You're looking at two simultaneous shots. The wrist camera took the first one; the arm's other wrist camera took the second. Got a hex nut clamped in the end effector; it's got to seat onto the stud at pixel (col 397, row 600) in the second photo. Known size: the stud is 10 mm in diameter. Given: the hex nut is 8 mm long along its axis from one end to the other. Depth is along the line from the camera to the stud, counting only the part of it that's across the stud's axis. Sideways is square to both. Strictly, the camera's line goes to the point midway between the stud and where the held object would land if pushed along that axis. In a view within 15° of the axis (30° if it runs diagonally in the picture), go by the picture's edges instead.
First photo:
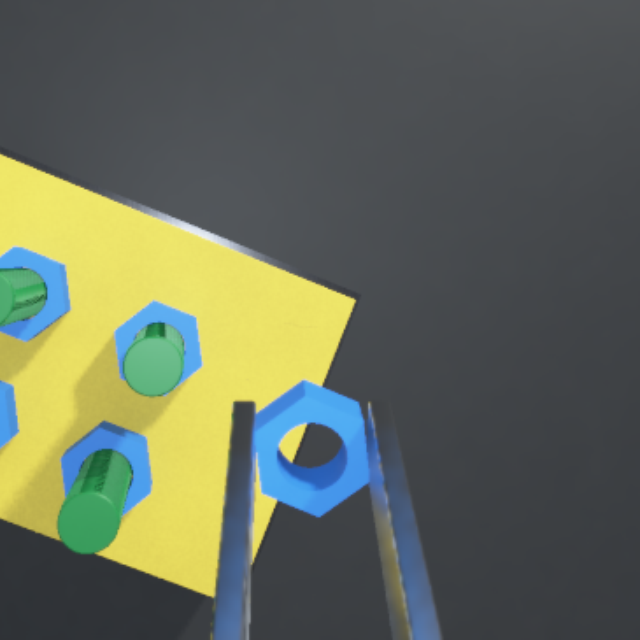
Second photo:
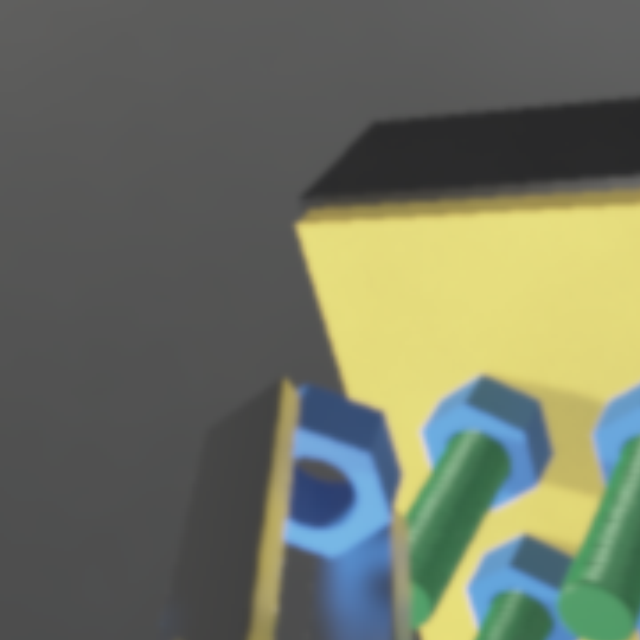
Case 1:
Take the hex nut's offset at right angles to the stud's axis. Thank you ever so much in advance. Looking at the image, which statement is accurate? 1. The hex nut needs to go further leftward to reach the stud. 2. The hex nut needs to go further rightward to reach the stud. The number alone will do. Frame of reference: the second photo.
2
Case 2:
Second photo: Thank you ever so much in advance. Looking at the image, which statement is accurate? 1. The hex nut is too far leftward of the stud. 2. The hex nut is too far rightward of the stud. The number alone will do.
1
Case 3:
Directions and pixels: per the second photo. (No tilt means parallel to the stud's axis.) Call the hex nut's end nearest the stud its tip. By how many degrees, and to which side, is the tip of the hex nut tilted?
10.2° to the left
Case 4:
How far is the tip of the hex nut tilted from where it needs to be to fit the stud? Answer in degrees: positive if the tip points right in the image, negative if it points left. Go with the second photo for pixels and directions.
-10.2°
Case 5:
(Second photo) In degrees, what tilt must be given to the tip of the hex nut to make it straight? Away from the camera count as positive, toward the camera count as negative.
-5.5°
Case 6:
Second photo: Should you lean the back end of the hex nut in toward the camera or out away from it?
away
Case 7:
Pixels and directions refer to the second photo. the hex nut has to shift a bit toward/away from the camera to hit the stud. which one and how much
away, 21 mm
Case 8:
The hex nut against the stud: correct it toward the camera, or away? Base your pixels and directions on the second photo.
away
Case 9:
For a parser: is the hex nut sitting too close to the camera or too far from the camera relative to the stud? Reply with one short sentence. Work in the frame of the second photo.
It is too close to the camera.
